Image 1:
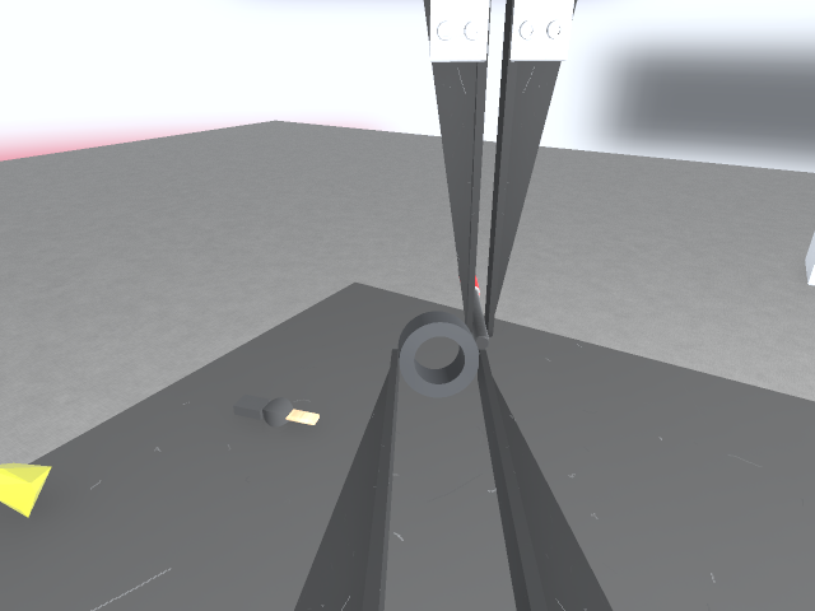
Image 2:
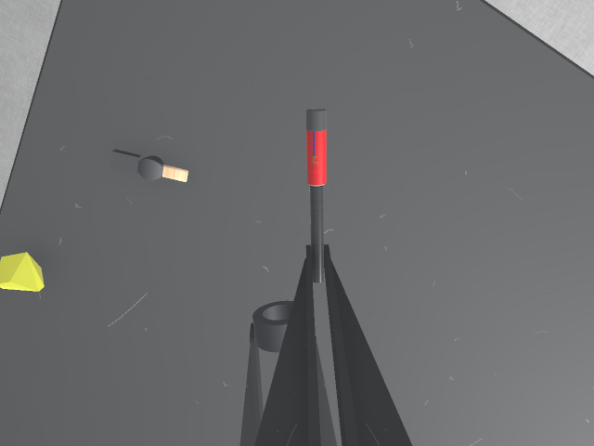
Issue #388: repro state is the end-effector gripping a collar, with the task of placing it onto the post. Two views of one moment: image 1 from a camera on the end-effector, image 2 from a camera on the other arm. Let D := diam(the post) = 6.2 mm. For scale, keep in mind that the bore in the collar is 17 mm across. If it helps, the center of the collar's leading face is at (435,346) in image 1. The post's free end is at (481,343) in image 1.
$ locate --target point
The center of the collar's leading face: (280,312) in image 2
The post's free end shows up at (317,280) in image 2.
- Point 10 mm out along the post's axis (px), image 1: (484,356)
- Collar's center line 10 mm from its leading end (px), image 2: (282,331)
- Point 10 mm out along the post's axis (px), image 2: (317,298)
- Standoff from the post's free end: 0.0133 m
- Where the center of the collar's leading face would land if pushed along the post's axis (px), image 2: (279,287)
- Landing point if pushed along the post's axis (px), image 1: (434,329)
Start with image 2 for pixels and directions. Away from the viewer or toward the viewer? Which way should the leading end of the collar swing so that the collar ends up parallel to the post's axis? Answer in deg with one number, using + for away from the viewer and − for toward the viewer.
-9
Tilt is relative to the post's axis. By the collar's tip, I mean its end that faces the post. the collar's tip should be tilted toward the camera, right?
yes
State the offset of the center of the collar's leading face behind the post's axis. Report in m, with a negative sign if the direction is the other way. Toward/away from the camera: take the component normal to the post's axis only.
-0.0055
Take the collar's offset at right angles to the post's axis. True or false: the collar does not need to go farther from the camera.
False
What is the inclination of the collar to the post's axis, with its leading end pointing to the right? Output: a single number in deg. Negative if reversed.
-4
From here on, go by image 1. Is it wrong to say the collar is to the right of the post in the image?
Yes
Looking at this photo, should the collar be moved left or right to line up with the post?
It should be moved right.
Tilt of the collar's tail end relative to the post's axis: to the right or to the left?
Right
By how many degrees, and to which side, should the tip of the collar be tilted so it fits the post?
5° to the right
